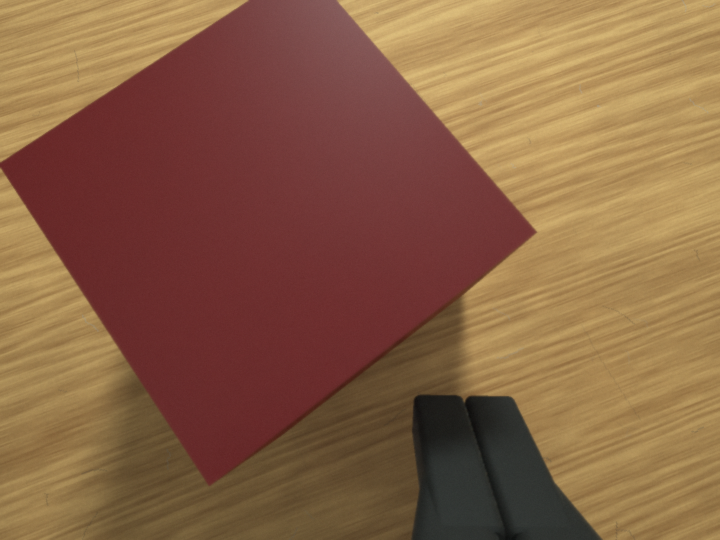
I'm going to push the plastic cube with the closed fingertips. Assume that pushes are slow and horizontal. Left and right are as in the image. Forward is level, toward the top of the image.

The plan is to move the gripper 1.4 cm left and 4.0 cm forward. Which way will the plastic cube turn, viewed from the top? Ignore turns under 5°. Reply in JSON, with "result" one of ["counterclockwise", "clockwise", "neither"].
{"result": "counterclockwise"}

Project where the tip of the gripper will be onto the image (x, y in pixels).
[388, 220]

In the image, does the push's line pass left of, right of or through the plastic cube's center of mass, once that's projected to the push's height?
Right of it

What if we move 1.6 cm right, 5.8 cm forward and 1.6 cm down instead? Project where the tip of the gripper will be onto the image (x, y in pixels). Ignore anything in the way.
[506, 169]

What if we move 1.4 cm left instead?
[393, 416]

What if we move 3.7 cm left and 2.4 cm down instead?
[291, 408]
